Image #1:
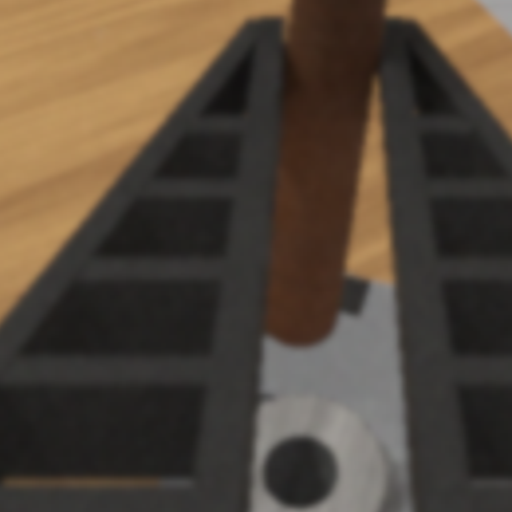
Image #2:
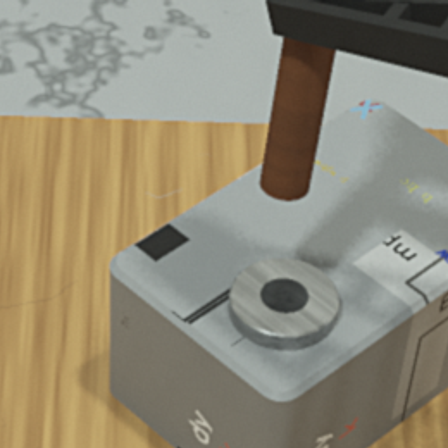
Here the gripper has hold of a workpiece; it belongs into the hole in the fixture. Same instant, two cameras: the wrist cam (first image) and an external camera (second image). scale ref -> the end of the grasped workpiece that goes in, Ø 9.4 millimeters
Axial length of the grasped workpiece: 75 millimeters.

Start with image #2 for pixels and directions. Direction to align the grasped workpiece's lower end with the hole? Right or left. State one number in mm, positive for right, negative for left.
2.5
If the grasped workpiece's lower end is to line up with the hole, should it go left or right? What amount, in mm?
Right, 2.5 mm
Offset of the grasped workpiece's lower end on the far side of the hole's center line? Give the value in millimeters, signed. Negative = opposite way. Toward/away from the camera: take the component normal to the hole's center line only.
1.1
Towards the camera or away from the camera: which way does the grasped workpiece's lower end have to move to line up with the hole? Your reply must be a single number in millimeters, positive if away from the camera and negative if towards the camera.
-1.1
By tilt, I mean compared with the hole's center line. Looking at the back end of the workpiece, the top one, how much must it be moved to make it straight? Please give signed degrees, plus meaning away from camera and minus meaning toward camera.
-5°
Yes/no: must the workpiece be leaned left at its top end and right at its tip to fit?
yes
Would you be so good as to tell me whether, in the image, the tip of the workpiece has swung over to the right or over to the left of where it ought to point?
It has swung 3° over to the left.
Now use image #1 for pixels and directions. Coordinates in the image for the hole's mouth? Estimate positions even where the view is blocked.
(300, 471)
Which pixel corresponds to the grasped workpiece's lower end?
(298, 312)
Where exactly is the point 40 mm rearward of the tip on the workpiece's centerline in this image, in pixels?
(331, 59)
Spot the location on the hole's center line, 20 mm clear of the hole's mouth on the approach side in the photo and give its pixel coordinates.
(298, 371)
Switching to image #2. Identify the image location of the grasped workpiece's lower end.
(284, 185)
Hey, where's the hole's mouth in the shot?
(284, 295)
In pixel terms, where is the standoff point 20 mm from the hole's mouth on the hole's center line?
(293, 219)
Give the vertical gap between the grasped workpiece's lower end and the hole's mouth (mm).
27.0 mm
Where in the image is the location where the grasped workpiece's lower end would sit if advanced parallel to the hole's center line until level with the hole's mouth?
(272, 290)
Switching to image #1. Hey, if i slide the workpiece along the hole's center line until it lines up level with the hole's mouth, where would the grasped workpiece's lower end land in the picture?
(301, 450)
